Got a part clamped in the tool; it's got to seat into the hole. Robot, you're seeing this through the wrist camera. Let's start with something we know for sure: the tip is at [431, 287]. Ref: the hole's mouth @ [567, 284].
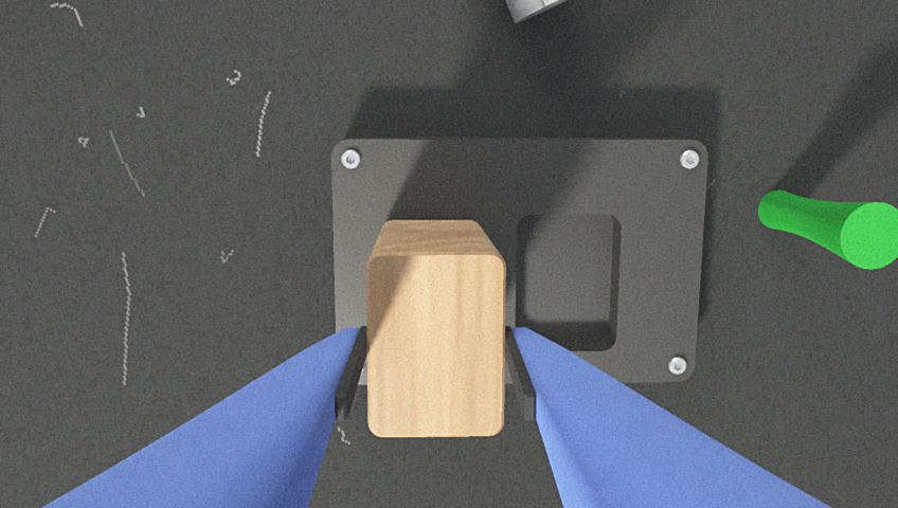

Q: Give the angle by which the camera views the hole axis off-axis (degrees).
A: 17 deg
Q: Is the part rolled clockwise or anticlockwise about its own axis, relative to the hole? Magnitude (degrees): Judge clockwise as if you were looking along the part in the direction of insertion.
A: 0 deg
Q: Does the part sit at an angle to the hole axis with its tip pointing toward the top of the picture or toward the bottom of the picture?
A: Down
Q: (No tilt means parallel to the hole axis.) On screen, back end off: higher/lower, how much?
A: Higher, 2°
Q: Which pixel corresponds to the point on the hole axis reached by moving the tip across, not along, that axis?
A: [569, 286]
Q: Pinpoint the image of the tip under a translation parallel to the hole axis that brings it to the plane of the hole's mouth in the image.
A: [431, 285]
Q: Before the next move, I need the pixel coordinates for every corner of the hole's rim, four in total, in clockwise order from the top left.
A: [517, 214], [622, 214], [615, 351], [514, 351]
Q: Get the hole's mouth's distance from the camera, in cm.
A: 22.3 cm
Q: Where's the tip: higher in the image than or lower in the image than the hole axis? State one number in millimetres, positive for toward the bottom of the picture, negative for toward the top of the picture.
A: 0.0
